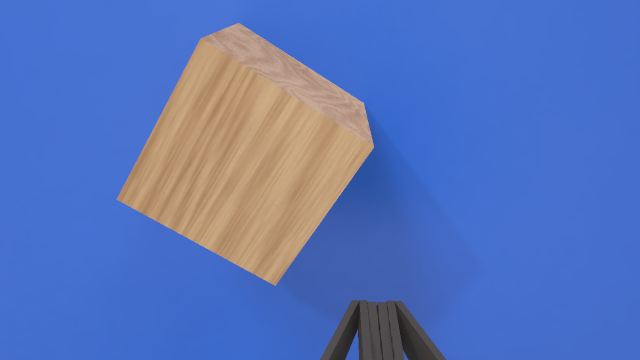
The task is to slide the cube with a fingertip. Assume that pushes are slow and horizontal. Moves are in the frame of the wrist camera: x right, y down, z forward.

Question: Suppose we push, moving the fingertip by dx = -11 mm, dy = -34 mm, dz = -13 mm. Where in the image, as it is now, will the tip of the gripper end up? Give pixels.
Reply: [327, 162]

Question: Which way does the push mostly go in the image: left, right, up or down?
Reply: up

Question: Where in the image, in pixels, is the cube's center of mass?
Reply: [255, 145]

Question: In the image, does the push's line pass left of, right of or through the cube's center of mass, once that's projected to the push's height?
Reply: Right of it

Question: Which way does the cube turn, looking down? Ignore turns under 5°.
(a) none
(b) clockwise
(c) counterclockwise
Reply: c

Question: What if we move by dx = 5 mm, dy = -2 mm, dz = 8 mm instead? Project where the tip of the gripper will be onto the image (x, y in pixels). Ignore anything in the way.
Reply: [391, 295]

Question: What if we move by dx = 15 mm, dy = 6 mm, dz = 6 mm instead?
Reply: [436, 331]

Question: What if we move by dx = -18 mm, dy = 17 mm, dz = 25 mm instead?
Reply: [299, 350]

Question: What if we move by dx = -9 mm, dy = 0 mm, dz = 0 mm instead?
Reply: [337, 315]

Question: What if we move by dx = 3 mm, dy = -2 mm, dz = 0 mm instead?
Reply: [387, 306]
